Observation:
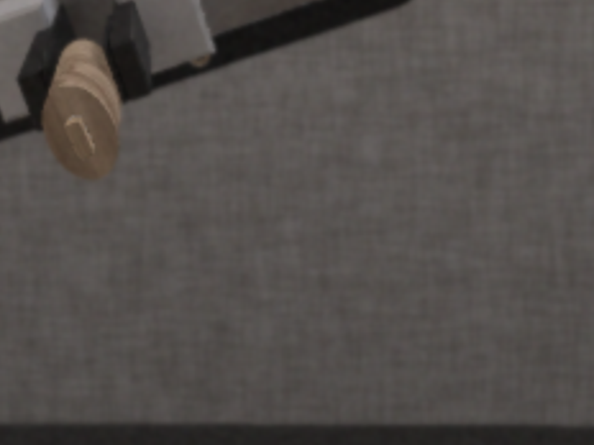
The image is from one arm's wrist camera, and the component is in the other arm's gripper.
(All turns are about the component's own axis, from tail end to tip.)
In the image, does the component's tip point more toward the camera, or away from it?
toward
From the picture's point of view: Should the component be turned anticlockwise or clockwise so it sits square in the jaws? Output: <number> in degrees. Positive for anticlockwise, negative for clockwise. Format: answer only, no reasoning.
-5
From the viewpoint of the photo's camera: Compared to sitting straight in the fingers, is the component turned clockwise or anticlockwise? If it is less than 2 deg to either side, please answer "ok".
anticlockwise
